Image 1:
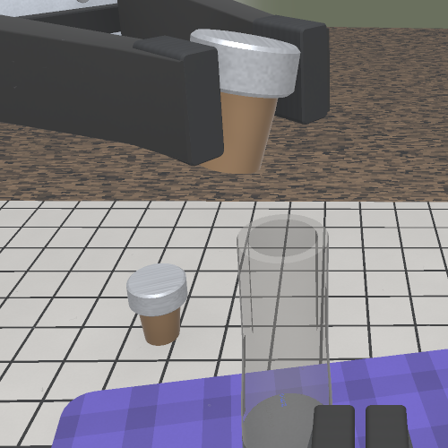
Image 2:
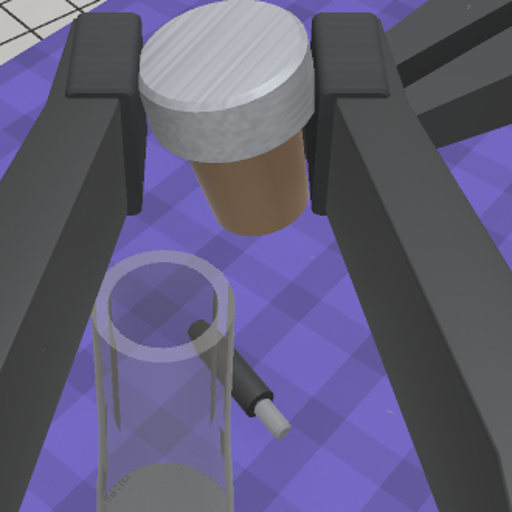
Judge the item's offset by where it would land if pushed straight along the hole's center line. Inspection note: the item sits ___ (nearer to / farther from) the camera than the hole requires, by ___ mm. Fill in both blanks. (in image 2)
Nearer to, 1.8 mm
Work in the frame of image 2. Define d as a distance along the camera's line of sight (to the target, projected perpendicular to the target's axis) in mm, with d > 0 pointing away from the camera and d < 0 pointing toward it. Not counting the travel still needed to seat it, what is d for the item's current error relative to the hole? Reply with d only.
-1.8
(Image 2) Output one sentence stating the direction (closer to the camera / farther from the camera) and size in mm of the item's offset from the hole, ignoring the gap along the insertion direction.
The item is 1.8 mm closer to the camera.
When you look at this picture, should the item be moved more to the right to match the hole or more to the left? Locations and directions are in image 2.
left
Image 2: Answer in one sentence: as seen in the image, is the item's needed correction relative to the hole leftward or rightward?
Its needed correction is leftward.
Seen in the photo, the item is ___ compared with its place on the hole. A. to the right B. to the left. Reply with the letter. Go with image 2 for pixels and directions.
A
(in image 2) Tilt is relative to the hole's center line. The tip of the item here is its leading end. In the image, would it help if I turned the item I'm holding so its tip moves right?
No
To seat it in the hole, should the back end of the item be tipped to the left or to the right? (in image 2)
right
